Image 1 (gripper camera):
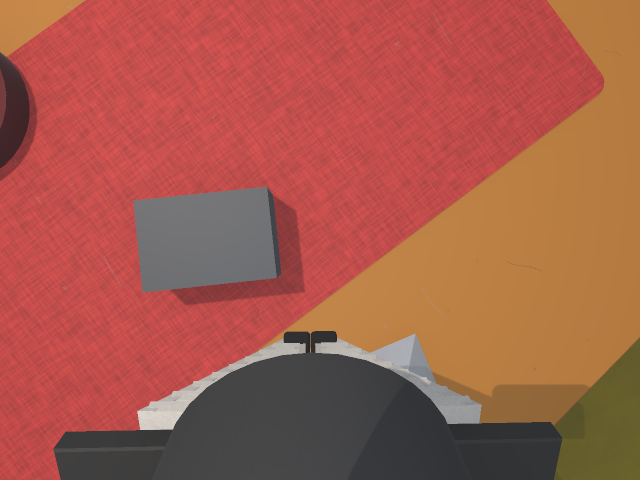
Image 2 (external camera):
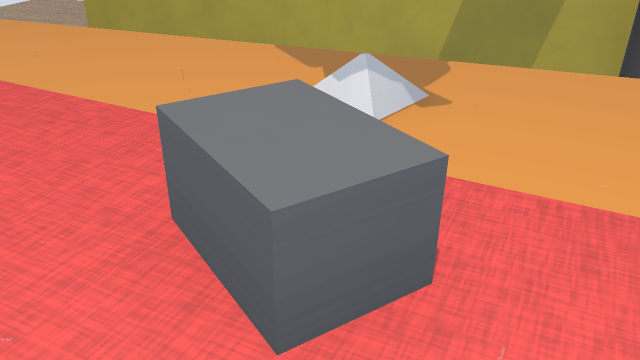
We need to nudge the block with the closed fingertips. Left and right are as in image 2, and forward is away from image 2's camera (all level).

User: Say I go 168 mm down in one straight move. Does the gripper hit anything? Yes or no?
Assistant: Yes
